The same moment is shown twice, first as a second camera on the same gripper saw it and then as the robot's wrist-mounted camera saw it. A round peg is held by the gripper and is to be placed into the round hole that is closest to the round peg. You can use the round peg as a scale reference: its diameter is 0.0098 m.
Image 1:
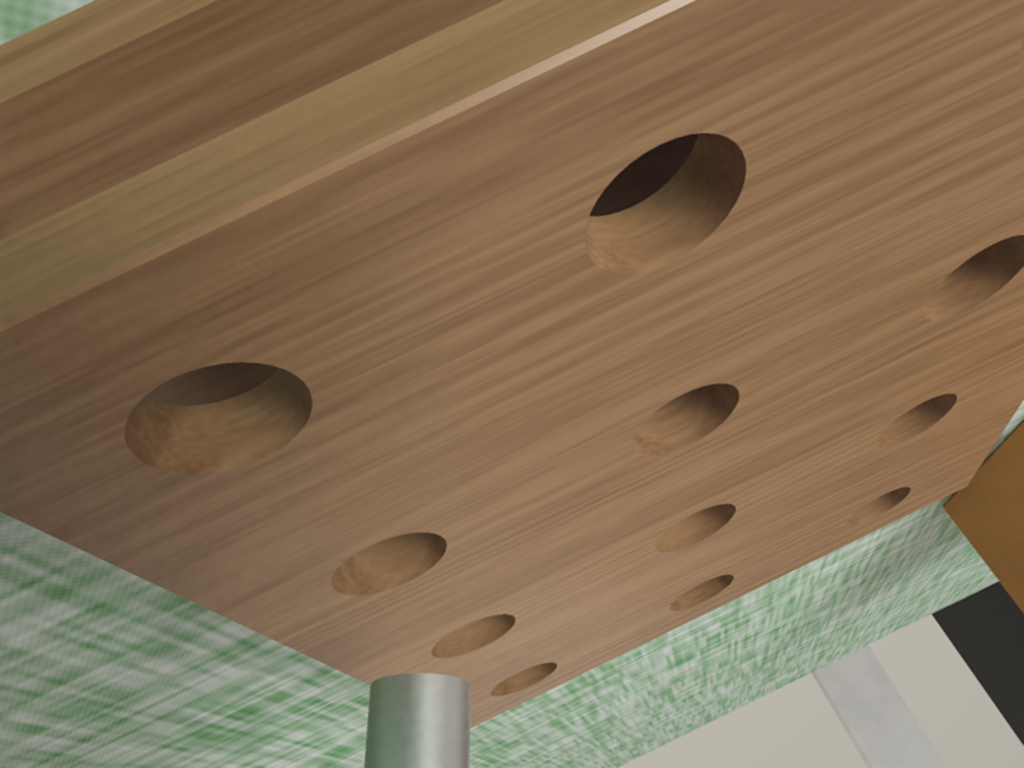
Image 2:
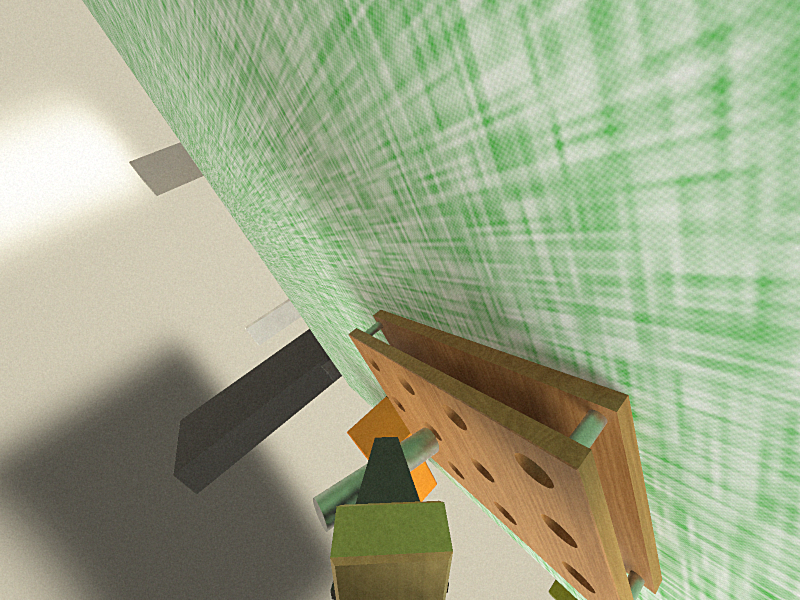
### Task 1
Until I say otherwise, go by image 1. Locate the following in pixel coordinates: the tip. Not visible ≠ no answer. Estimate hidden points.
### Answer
[420, 686]
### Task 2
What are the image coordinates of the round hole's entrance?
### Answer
[390, 564]
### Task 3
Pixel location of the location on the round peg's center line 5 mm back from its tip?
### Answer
[418, 741]
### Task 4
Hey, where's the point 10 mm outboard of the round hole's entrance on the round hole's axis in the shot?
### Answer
[420, 652]
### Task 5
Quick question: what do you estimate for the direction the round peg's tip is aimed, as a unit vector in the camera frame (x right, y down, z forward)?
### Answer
[-0.02, -0.83, 0.56]
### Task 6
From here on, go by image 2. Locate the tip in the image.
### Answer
[429, 440]
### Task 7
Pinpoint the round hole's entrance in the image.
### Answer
[454, 417]
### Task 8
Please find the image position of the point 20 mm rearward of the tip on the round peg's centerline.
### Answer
[386, 469]
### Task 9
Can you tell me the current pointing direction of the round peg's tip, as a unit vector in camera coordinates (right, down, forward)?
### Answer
[0.79, -0.25, 0.56]
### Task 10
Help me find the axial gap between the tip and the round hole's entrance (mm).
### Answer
13.1 mm
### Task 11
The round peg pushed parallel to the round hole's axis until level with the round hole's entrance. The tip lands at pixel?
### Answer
[453, 415]
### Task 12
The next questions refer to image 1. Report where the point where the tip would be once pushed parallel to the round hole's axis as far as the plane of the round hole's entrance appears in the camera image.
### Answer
[381, 569]
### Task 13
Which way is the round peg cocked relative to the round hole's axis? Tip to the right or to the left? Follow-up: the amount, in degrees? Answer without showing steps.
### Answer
right, 21 degrees
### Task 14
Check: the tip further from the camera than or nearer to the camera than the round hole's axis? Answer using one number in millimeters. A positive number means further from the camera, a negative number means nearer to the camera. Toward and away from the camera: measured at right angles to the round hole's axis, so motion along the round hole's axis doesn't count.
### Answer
0.3
